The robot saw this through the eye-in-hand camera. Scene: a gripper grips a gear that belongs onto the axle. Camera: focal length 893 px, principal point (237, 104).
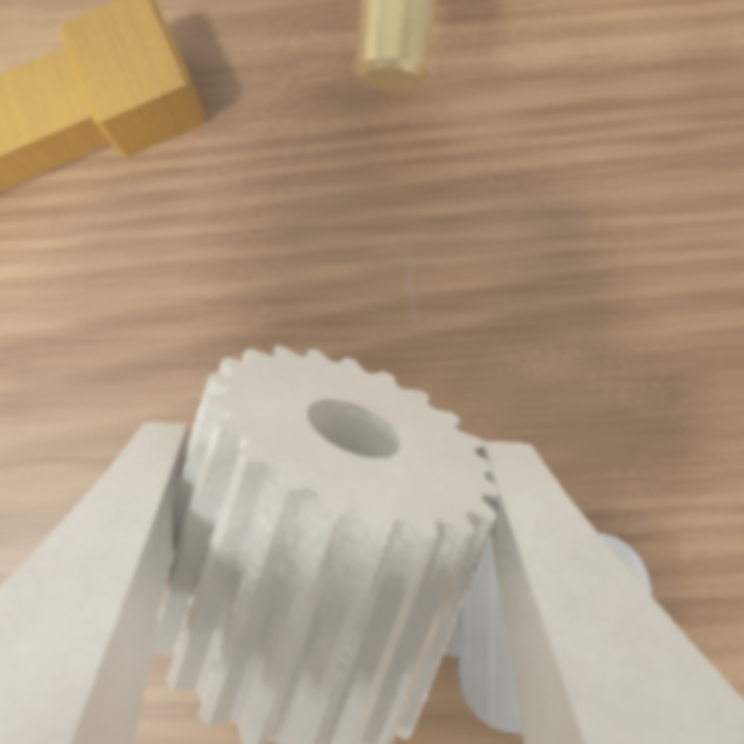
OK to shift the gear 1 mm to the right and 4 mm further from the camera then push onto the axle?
No. Tilt the gear's rear end 13° to the right and 30° nearer to the camera, pivoting on its leading end. Then make that move, and slide it straight on.
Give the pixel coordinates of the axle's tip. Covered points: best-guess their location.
(391, 79)
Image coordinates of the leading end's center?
(353, 427)
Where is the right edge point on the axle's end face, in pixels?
(421, 82)
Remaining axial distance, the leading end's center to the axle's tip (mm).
38 mm
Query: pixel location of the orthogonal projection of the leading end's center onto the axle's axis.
(363, 429)
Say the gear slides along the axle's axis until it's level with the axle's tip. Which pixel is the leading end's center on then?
(383, 63)
